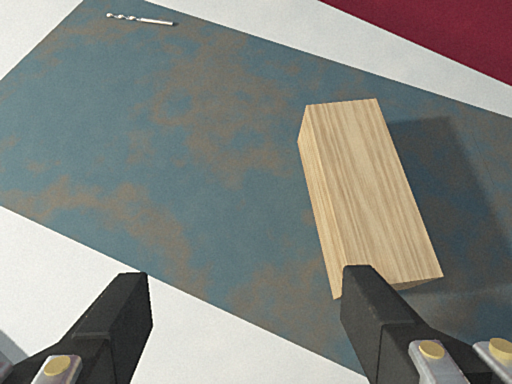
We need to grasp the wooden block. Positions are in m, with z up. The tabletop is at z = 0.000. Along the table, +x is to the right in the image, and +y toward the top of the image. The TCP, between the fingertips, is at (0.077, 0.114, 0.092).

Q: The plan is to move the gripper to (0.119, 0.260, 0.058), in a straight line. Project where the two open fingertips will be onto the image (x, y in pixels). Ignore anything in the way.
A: (267, 61) and (367, 60)

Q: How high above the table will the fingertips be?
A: 0.058 m

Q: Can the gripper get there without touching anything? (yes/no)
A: yes

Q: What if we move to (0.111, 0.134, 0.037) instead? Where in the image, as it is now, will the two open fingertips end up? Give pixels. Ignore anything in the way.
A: (253, 272) and (375, 268)

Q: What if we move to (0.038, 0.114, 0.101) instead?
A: (14, 296) and (223, 289)

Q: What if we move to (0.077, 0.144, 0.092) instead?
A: (162, 214) and (331, 210)

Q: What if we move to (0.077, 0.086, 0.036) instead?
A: (176, 382) and (315, 376)

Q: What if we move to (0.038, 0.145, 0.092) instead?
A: (57, 212) and (229, 207)

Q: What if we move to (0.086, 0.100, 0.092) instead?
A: (175, 348) and (375, 339)

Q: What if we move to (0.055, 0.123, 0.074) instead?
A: (111, 283) and (272, 277)
